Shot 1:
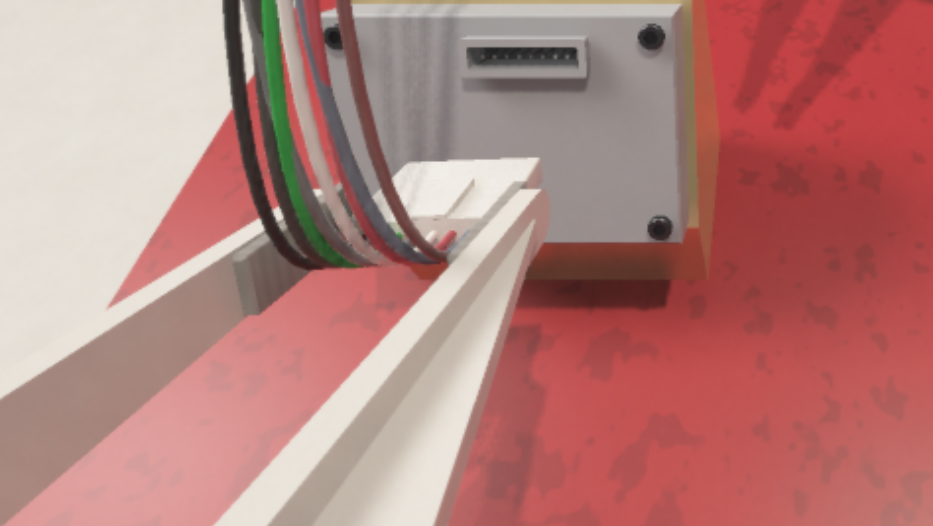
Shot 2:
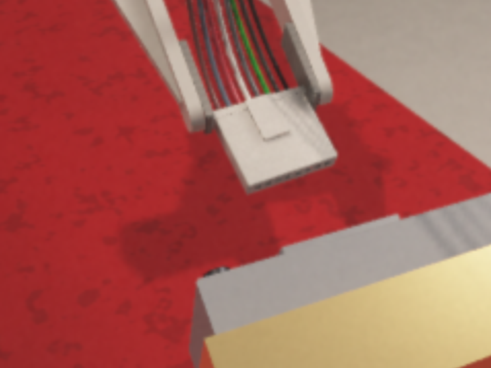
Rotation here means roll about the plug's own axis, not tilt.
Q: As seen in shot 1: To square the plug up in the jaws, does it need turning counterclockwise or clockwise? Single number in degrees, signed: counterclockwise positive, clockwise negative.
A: 0
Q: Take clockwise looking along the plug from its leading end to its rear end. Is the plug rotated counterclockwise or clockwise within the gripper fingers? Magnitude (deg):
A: 0 deg
